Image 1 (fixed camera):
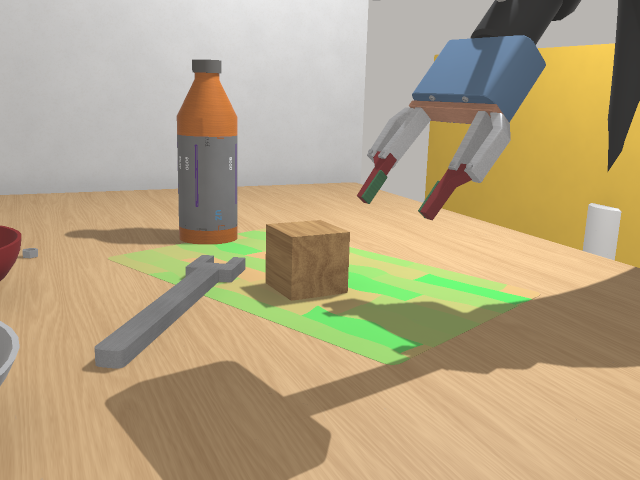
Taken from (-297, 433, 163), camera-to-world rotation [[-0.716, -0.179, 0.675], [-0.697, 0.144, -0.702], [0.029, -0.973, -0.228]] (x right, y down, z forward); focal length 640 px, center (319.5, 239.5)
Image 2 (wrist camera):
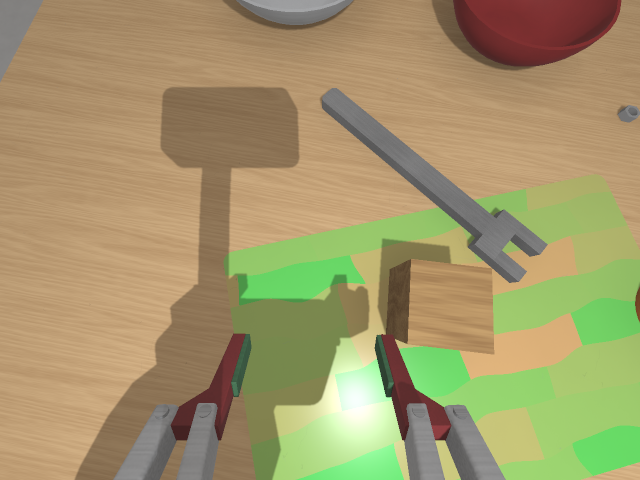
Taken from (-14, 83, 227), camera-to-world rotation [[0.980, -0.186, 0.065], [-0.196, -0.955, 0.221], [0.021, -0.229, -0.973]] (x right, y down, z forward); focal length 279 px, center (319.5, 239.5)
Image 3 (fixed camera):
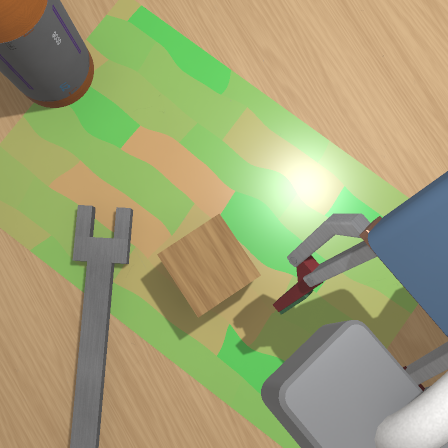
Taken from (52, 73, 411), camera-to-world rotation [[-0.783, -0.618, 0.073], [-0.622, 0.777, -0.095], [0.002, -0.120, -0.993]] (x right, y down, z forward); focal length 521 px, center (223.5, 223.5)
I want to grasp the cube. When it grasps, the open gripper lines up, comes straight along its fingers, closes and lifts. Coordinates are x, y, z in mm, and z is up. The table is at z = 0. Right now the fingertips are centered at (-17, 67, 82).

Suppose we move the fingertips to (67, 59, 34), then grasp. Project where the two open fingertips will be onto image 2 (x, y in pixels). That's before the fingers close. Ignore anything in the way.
(394, 316) and (484, 317)

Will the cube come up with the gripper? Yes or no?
Yes
